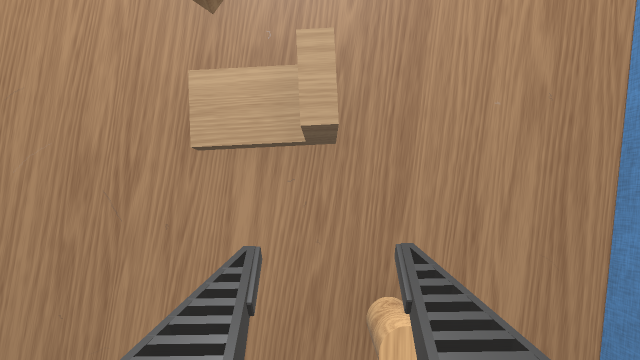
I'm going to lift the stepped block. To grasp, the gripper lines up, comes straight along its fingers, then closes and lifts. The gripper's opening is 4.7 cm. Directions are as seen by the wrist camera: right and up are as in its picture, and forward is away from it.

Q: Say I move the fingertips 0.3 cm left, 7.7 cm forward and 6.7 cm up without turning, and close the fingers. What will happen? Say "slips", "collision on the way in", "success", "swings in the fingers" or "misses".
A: success

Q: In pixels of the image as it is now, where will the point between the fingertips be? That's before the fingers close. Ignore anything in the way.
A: [320, 100]

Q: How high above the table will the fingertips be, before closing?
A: 4.7 cm

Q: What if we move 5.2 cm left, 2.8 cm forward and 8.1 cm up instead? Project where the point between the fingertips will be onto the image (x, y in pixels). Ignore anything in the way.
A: [202, 46]

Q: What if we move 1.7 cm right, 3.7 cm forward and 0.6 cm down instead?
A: [364, 251]

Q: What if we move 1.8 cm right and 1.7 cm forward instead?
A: [372, 243]

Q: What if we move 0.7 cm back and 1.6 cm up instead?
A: [328, 206]
